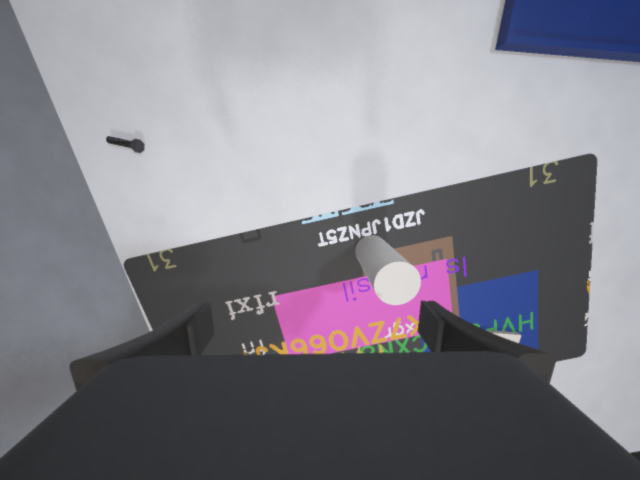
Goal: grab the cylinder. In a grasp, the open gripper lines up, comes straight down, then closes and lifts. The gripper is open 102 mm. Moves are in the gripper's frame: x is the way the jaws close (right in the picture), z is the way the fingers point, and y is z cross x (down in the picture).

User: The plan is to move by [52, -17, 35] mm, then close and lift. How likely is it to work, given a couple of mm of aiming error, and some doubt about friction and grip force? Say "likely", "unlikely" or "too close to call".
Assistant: unlikely

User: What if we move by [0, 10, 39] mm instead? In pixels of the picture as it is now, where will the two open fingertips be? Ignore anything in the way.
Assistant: [239, 298] and [392, 296]

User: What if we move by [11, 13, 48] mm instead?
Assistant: [259, 295] and [403, 294]

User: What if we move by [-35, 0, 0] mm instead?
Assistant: [140, 319] and [348, 316]

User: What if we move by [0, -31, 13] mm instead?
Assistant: [217, 250] and [413, 249]
